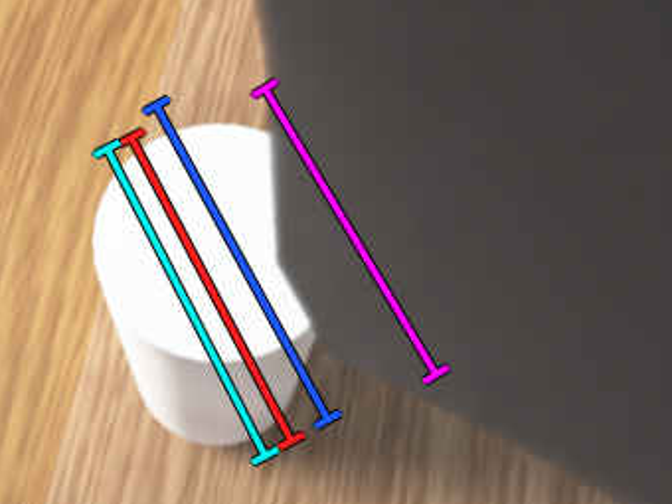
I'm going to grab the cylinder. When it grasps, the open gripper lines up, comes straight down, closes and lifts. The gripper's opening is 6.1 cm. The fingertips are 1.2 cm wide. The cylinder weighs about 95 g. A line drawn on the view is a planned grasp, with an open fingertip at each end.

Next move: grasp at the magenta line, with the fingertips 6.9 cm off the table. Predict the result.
It slips out as the fingers close.
